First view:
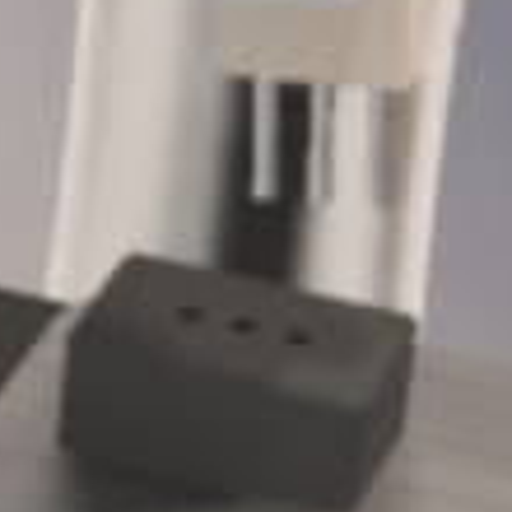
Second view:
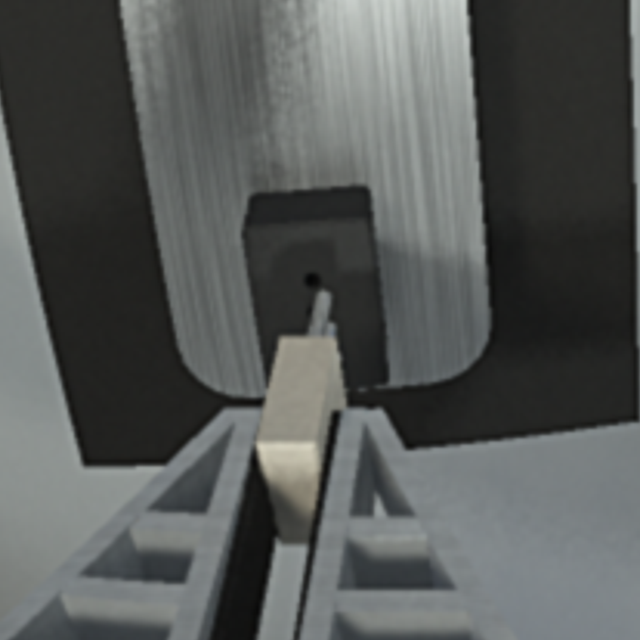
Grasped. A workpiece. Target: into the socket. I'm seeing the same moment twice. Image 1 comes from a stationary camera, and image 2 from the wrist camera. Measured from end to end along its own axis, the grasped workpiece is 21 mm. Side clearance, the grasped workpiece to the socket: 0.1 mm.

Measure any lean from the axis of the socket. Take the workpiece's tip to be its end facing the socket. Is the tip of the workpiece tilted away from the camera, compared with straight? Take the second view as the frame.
No
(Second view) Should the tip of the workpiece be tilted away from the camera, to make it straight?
Yes
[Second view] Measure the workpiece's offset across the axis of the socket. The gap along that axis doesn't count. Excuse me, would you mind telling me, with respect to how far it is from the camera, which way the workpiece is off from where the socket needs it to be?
Too near the camera
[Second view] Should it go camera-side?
No.
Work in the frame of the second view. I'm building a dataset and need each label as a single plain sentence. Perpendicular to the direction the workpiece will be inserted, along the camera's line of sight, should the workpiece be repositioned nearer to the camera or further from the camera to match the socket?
It should be repositioned further from the camera.
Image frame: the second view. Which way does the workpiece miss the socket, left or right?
right
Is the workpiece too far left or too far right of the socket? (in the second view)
right
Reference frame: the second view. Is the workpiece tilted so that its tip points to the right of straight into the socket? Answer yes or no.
yes
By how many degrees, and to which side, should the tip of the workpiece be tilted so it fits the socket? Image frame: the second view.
6° to the left
